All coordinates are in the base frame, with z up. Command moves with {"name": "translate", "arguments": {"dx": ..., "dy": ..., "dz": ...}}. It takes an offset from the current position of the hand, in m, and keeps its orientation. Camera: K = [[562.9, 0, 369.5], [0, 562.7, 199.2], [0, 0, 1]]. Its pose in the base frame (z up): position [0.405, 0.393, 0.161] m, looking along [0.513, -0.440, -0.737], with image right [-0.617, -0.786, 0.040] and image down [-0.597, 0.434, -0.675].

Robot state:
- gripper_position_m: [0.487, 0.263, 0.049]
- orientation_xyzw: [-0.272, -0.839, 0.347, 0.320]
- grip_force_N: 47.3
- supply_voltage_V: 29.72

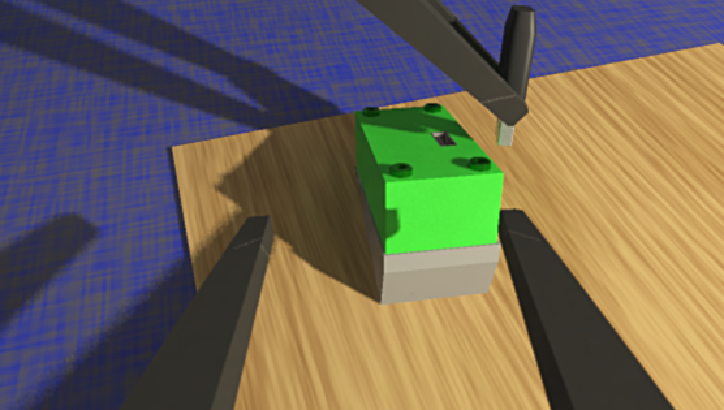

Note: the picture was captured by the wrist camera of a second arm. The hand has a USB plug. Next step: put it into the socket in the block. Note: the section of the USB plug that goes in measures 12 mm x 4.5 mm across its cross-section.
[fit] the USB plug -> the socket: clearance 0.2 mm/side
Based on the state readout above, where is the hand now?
[0.487, 0.263, 0.049]
